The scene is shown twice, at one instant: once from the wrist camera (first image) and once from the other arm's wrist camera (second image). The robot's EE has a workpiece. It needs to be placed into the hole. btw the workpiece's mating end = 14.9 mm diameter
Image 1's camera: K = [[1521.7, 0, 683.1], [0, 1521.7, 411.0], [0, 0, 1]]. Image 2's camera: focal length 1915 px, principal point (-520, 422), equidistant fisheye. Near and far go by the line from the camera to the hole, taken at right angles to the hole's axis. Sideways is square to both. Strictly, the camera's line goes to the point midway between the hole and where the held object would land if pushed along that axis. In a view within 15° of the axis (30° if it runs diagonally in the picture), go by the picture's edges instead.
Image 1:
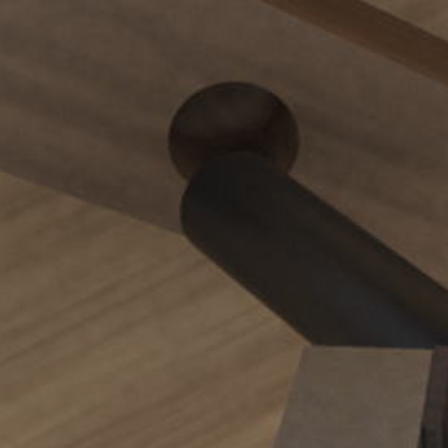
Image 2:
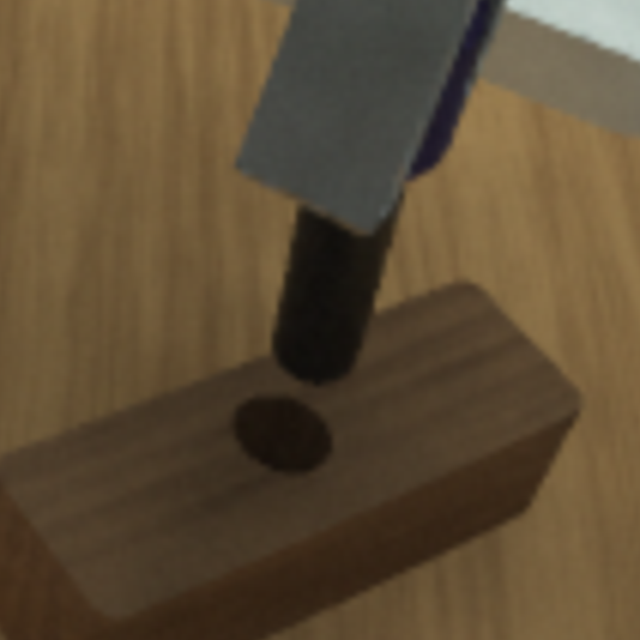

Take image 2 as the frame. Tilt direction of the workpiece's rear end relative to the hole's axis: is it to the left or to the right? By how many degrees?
Left, 3 degrees

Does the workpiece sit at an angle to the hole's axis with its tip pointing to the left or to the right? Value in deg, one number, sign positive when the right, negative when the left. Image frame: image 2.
+3

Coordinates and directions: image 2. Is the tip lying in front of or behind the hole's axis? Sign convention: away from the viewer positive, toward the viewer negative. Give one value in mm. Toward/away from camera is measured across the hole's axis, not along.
+2.8

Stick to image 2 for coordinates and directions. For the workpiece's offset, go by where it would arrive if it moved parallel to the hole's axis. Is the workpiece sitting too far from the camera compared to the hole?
Yes

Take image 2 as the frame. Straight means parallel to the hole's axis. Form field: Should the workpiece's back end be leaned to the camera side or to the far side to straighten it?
The back end should be leaned 20° to the far side.

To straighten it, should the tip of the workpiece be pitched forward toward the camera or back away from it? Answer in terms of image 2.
The tip should be pitched forward toward the camera.
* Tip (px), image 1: (233, 204)
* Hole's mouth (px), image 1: (234, 142)
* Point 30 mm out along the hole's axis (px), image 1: (267, 237)
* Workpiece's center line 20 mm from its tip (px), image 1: (313, 267)
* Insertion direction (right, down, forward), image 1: [-0.36, -0.53, 0.77]
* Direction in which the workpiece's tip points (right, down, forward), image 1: [-0.67, -0.46, 0.59]
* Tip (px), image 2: (315, 343)
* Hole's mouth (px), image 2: (282, 433)
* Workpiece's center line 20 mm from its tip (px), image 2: (331, 282)
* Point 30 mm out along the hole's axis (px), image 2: (332, 304)
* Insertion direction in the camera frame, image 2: [0.03, 0.67, 0.74]
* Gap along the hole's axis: 18.7 mm
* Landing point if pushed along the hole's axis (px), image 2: (285, 421)
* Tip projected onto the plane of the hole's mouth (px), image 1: (215, 147)
